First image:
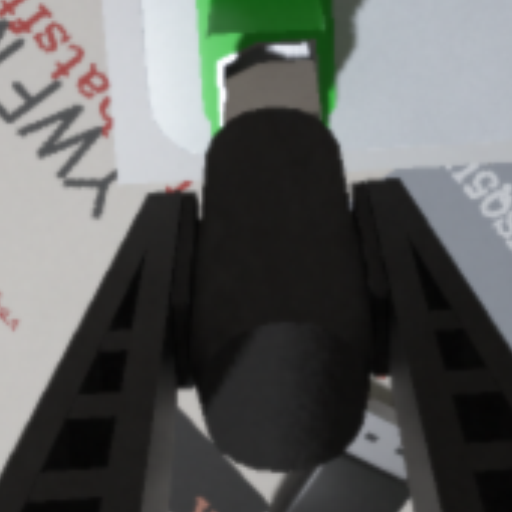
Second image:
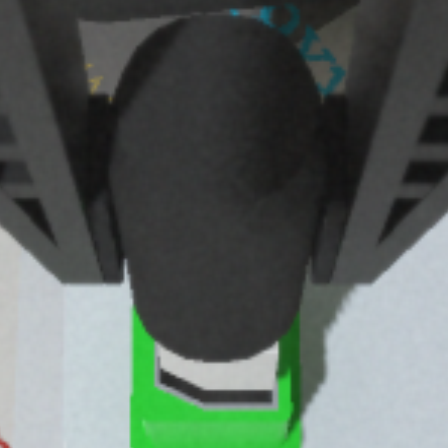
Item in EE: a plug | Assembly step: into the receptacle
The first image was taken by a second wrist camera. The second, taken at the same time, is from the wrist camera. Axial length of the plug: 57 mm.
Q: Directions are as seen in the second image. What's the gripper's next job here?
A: It's lined up and straight, so guide it straight in.
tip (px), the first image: (271, 114)
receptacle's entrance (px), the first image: (269, 99)
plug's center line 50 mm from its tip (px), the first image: (282, 345)
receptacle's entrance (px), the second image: (215, 334)
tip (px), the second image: (217, 321)
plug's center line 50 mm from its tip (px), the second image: (217, 146)
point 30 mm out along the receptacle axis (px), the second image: (215, 251)
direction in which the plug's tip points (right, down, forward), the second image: [0.00, 0.31, 0.95]
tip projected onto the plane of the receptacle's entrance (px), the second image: (217, 333)
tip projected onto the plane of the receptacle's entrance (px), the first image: (270, 98)
